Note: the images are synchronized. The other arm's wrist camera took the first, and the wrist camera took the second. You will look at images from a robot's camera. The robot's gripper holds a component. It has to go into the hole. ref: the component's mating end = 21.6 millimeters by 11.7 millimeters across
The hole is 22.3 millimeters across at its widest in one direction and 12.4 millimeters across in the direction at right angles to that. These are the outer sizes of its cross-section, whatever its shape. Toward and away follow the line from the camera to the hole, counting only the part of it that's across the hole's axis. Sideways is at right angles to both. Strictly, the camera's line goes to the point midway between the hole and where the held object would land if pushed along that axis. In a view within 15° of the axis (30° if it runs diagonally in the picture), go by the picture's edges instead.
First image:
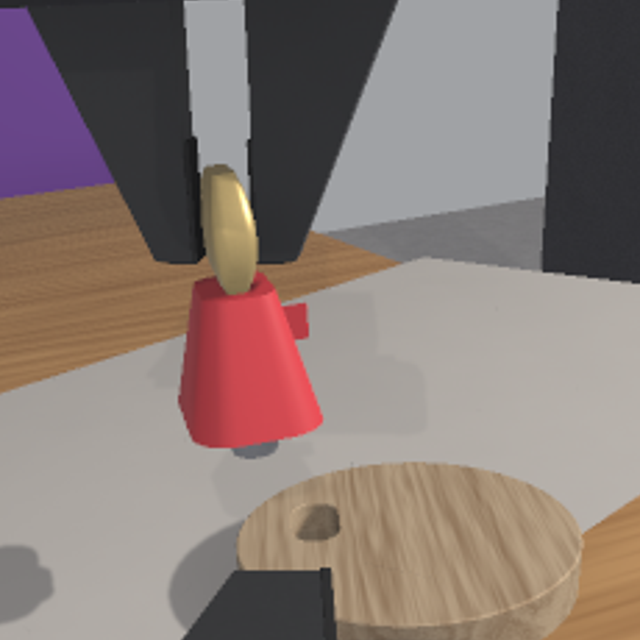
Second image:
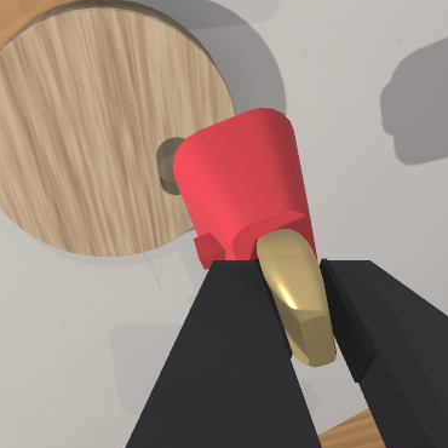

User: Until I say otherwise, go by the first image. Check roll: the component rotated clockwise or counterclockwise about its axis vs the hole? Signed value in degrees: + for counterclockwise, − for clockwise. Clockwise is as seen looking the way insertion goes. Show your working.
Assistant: Across its leading end, its midline runs from (229, 445) to (273, 437)
Matched to the hole, that would run from (229, 443) to (273, 439)
So it's rolled about 12° counterclockwise
Answer: +12

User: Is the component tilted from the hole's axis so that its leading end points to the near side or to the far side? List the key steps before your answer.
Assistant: If it were straight, the component would be seen about 68° from end-on
It's seen about 66° from end-on
Its tail end leans 68 - 66 = 2° to the near side, so its leading end points to the far side
Answer: Far side

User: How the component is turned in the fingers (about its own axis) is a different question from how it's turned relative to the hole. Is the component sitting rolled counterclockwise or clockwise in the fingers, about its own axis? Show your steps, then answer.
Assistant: Across its leading end, its midline runs from (229, 445) to (273, 437)
Square in the fingers, that would run from (229, 441) to (273, 440)
So it's rolled about 22° counterclockwise
Answer: Counterclockwise

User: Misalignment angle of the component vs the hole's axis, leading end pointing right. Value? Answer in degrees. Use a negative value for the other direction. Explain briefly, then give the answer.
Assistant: Leading end at (251, 441)
50 mm back along its center line: (226, 231)
If it were straight, that would be at (230, 229)
The difference has a component of 4.0 px left
At about 4.55 px/mm, that's 4.0 / 4.55 = 0.9 mm
Its tail end leans asin(0.9 / 50) = 1° that way, so its leading end points right
Answer: +1

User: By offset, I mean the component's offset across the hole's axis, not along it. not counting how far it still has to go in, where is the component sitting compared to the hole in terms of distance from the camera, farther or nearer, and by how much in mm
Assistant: nearer, 9.6 mm
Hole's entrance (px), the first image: (315, 521)
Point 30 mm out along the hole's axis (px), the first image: (308, 416)
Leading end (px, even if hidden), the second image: (236, 176)
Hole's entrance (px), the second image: (177, 167)
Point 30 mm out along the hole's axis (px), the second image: (189, 216)
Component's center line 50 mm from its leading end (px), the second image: (295, 294)
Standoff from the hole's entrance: 28.5 mm
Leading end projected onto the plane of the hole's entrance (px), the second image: (217, 133)
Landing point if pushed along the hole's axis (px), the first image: (261, 542)
